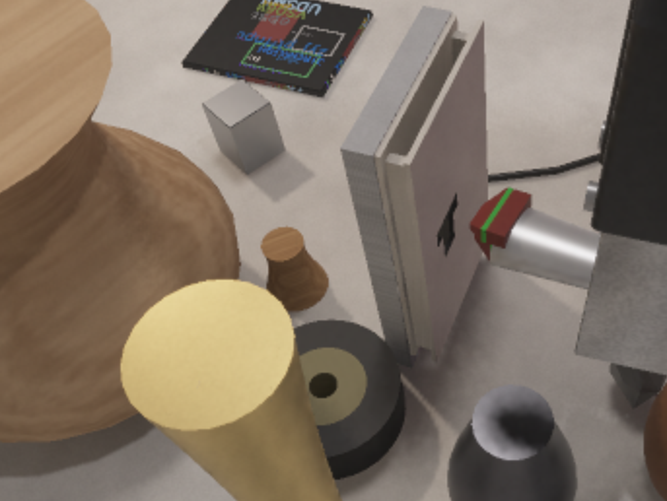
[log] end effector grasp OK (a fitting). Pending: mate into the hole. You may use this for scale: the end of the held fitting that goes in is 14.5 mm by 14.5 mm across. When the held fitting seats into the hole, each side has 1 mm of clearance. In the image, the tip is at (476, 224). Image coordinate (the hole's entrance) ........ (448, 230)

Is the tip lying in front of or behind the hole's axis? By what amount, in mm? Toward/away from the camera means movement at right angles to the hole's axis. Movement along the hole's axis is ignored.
Hard to tell from this view: probably between 53.0 mm in front and 43.0 mm in front. I'd look again from closer, or from another side.
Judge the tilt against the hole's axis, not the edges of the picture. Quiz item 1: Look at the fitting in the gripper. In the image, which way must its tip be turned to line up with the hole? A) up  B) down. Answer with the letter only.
B
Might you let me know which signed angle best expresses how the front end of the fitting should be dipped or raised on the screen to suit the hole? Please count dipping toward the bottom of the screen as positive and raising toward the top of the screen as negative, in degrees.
+4°
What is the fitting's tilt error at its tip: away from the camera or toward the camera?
The tip is off by 7° away from the camera.
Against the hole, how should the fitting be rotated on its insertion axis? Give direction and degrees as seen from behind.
Anticlockwise 6°
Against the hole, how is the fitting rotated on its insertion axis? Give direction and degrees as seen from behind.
Clockwise 6°
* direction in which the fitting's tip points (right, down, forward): [-0.89, -0.31, 0.33]
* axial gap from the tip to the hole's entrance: 18.6 mm
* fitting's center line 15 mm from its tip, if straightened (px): (539, 240)
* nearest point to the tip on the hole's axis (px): (509, 246)
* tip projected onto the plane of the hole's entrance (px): (402, 205)
